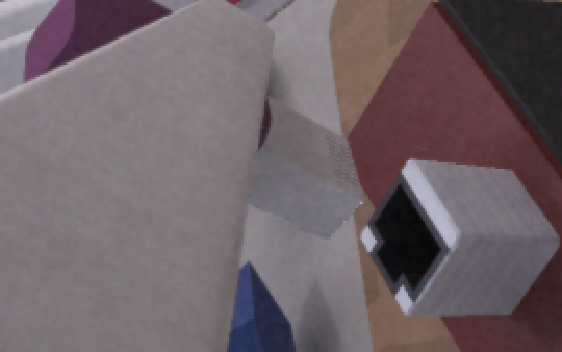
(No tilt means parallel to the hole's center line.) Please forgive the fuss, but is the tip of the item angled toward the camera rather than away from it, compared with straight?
Yes
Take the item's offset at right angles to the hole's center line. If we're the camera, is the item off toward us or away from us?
toward us
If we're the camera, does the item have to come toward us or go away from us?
away from us
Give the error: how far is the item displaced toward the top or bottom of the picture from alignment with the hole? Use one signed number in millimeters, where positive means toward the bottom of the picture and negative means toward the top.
-5.1 mm
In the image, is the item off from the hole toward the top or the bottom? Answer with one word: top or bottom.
top
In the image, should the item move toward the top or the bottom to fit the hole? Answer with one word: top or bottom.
bottom
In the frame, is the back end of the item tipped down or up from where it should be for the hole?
up
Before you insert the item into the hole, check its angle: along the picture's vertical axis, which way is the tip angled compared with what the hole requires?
Down
